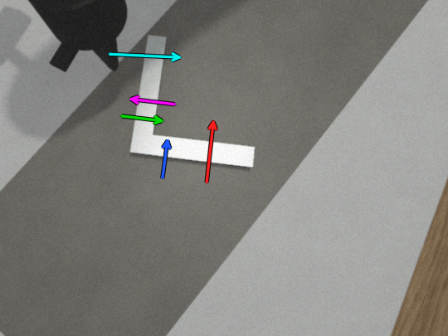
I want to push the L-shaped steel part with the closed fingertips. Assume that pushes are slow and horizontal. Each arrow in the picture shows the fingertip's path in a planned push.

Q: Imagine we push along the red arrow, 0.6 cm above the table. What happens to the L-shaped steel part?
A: It slides, and turns counterclockwise by about 25° (seen from above).
